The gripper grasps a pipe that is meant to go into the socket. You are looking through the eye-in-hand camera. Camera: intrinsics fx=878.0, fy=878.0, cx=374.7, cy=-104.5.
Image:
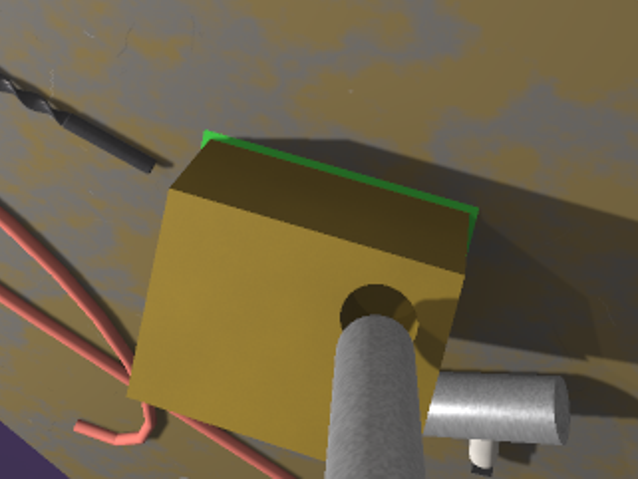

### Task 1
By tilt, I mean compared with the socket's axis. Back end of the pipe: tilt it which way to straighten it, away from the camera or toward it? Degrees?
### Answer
Away from the camera, 9°

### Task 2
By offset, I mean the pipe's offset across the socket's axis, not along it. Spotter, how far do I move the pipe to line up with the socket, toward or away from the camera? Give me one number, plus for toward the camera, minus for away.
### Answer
+3.5 mm

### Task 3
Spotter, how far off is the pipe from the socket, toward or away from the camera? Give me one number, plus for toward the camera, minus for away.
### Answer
-3.5 mm

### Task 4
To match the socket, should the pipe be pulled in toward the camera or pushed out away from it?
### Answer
Pulled in

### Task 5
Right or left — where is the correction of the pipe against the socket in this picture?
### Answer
Left

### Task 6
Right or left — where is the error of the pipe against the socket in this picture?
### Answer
Right

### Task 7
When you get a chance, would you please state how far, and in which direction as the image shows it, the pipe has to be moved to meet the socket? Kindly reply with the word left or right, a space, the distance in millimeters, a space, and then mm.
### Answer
left 1.1 mm

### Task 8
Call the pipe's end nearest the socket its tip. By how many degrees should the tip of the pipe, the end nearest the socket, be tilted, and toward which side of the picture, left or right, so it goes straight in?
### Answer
6° to the right

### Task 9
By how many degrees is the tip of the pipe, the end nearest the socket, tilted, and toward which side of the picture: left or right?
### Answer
6° to the left

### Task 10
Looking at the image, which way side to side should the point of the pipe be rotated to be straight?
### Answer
Right
